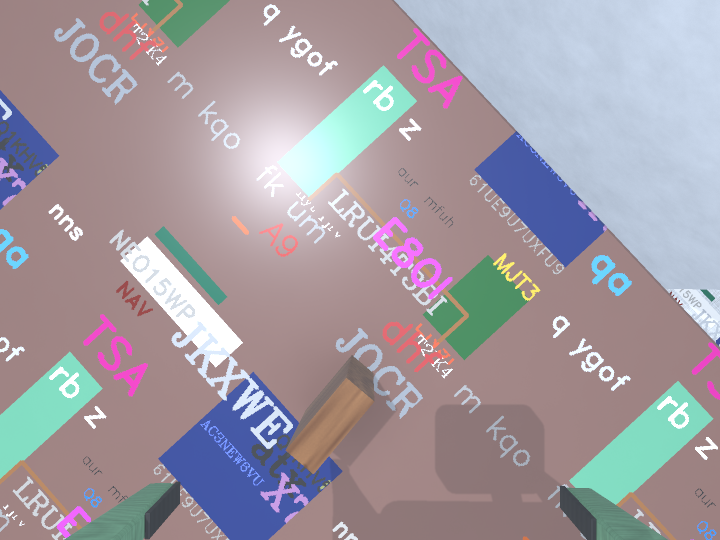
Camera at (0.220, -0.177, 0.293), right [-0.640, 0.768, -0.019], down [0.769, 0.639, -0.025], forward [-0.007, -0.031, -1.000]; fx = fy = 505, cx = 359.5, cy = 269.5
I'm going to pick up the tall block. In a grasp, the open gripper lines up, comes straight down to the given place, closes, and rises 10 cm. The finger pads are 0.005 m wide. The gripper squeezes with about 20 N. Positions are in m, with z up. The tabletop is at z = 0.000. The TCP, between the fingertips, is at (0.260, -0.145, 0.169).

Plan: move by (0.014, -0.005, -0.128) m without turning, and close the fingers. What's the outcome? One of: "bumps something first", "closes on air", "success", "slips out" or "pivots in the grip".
success
